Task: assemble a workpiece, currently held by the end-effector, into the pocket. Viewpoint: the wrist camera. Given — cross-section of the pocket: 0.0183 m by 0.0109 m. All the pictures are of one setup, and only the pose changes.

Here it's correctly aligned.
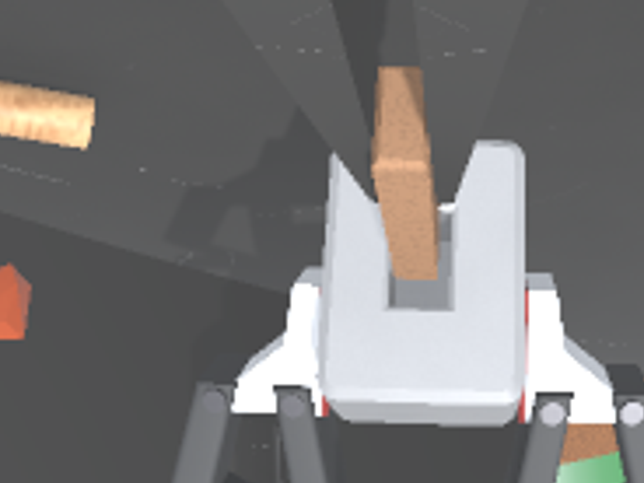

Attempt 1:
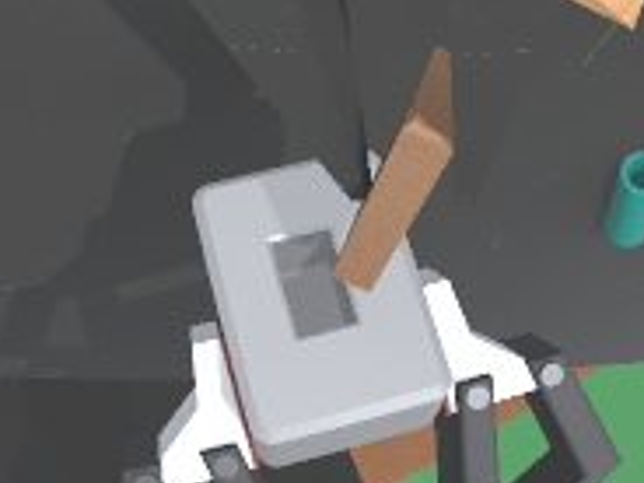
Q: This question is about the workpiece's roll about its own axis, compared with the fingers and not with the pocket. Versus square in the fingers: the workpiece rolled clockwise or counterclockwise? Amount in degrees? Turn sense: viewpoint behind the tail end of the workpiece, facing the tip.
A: clockwise, 16 deg
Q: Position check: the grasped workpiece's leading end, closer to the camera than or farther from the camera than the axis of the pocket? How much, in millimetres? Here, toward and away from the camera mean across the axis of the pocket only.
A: farther, 3 mm
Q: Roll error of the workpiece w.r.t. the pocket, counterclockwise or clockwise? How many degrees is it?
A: clockwise, 37 deg
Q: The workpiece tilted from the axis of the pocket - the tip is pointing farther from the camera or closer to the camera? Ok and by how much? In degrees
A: closer, 4 deg
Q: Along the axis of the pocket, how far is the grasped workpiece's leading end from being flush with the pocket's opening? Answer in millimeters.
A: 10 mm

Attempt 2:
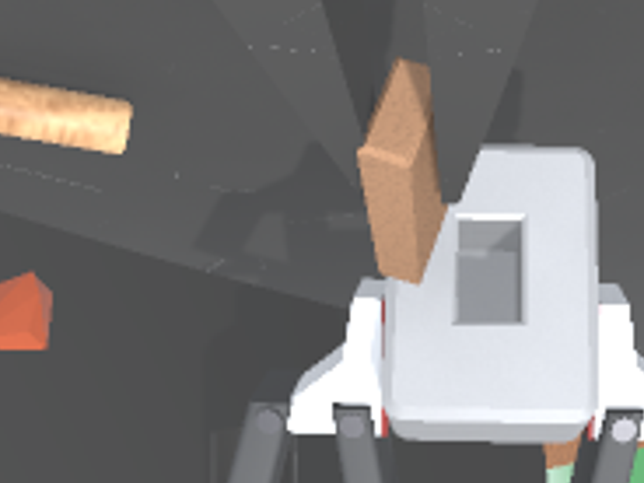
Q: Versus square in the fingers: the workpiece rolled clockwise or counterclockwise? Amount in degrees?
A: clockwise, 17 deg
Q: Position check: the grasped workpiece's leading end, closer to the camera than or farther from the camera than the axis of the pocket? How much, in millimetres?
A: farther, 4 mm
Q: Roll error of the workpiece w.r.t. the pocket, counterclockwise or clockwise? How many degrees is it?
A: clockwise, 17 deg
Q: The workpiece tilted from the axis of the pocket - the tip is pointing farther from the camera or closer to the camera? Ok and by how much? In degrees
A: closer, 1 deg
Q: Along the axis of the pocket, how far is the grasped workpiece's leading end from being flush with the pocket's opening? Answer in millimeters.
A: 2 mm

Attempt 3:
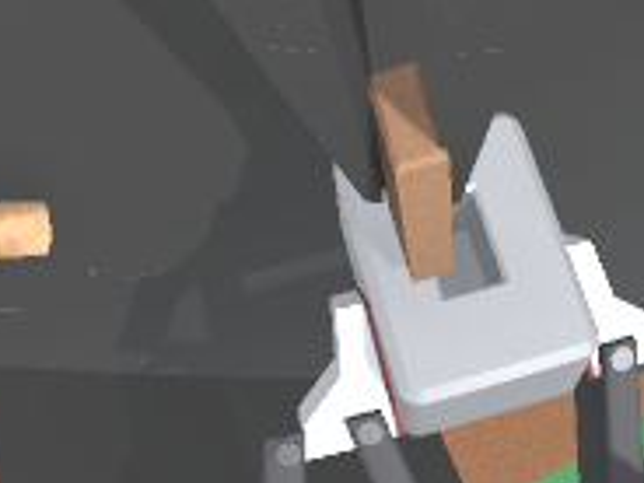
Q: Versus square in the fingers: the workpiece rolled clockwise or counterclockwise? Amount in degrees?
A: counterclockwise, 19 deg
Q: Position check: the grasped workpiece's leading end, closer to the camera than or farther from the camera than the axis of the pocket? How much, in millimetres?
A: closer, 3 mm
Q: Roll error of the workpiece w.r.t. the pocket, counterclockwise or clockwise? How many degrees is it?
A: counterclockwise, 1 deg
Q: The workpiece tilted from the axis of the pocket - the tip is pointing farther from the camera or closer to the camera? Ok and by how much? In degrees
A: farther, 5 deg
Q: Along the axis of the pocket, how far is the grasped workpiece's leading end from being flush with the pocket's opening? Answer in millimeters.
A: 6 mm

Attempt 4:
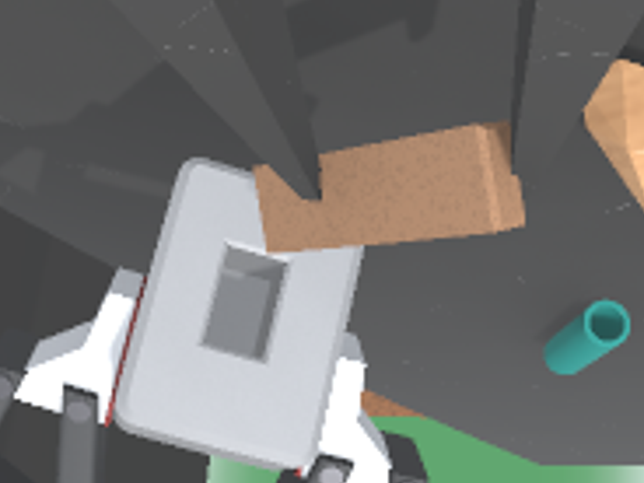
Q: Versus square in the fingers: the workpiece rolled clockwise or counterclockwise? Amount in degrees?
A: counterclockwise, 16 deg
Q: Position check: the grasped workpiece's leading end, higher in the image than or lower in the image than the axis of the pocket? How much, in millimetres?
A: higher, 13 mm
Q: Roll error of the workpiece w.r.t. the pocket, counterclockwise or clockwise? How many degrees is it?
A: counterclockwise, 29 deg
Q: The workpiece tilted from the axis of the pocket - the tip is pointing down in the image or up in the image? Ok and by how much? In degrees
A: up, 6 deg
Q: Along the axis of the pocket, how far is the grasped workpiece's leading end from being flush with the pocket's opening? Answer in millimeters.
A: Can't tell exactly from nearly end-on: about 0 to 19 mm. A side view would settle it.

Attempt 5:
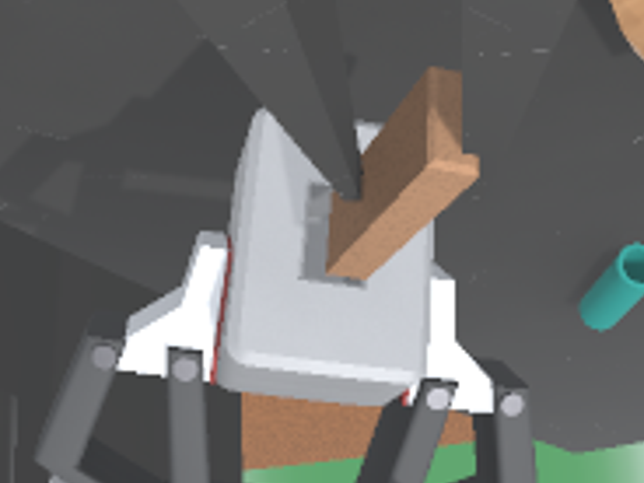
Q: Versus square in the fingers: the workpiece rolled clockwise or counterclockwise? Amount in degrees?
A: 0 deg
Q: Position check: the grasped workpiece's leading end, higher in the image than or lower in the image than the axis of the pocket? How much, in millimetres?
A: lower, 5 mm
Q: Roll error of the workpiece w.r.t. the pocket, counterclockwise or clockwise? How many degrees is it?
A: 0 deg
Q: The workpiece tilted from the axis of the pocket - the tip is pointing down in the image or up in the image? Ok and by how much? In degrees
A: 0 deg
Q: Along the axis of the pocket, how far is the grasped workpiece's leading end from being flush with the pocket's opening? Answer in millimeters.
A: 11 mm
